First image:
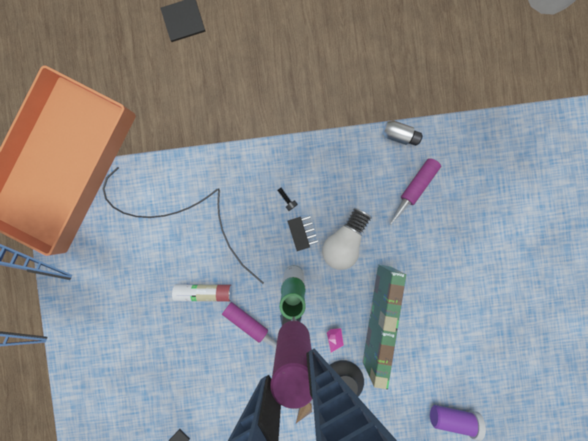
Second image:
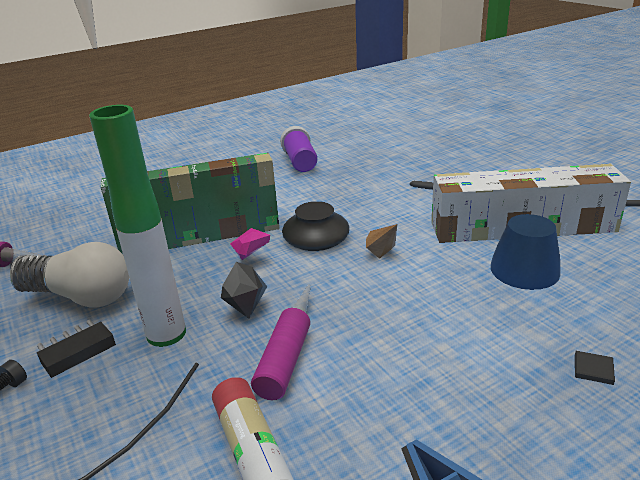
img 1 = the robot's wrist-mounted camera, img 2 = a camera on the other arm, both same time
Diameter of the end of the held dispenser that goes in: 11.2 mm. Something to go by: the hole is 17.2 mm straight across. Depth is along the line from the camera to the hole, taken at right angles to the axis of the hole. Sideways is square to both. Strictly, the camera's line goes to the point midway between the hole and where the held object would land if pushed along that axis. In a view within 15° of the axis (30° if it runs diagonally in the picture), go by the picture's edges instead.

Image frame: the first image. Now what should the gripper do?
It's lined up and straight, so push it straight in.
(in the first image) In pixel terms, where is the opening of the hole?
(292,306)
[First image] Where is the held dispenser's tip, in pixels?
(293,318)
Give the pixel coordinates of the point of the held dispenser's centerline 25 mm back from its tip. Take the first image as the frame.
(293,330)
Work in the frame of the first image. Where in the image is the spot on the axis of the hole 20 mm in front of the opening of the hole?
(292,313)
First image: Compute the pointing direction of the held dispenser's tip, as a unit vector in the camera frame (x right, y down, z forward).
[0.00, 0.00, 1.00]
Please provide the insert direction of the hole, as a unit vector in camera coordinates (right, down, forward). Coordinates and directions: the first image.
[0.01, 0.00, 1.00]
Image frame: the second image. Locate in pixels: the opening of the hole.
(111,111)
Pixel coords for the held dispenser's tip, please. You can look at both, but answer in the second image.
(95,48)
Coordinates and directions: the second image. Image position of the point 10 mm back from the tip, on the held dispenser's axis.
(89,27)
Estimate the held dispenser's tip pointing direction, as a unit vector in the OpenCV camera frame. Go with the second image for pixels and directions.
[0.06, 0.85, 0.52]
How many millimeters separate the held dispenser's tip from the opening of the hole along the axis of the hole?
31.1 mm
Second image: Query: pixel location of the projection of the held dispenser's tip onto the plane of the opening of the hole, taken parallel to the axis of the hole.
(110,110)
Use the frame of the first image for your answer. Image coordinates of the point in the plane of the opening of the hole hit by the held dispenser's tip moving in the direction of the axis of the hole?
(294,306)
